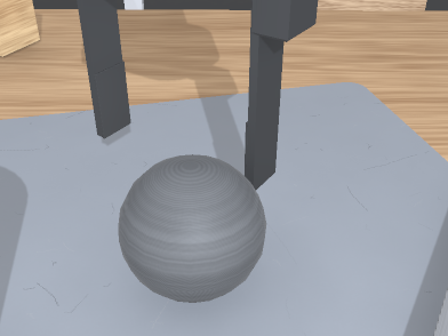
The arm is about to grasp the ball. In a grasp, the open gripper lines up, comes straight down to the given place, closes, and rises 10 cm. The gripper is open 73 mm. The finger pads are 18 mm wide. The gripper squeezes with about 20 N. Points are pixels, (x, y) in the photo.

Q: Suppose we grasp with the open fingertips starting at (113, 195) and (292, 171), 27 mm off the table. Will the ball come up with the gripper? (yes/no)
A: no
